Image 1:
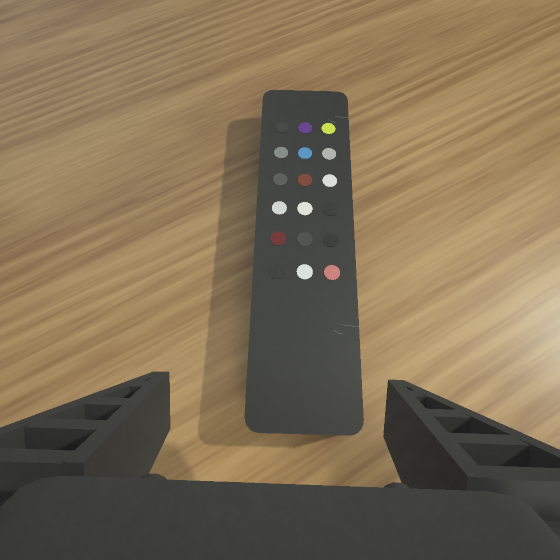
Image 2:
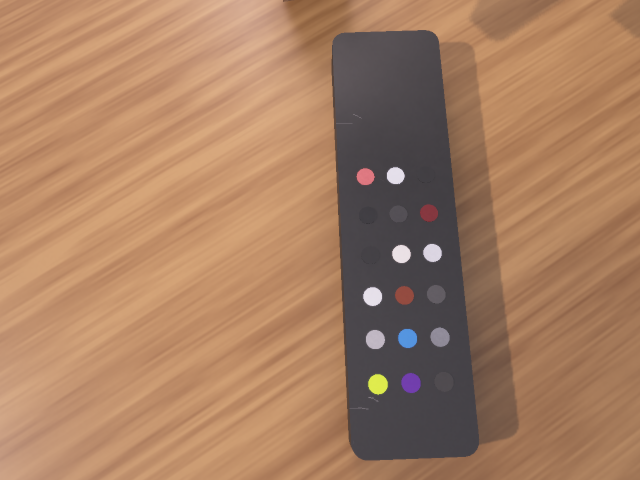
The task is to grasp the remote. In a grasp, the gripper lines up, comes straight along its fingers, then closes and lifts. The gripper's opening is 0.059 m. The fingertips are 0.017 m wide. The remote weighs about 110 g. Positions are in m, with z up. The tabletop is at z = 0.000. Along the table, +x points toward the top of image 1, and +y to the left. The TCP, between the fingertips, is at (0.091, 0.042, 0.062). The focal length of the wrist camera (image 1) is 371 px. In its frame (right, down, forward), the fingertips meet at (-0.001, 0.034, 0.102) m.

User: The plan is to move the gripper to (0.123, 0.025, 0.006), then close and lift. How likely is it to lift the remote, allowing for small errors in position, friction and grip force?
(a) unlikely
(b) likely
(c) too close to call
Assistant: c

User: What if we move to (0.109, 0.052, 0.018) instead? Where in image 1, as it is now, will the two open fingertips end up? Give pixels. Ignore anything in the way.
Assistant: (180, 357) and (327, 363)

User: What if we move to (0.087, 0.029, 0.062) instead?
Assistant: (216, 416) and (434, 423)

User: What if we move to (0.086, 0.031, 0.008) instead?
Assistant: (232, 419) and (377, 424)

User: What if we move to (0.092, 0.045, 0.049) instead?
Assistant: (173, 399) and (364, 406)

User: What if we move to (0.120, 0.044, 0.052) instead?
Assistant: (182, 308) and (362, 314)

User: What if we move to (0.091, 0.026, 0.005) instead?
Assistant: (245, 407) and (386, 412)

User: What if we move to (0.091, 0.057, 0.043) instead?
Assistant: (138, 403) and (322, 410)
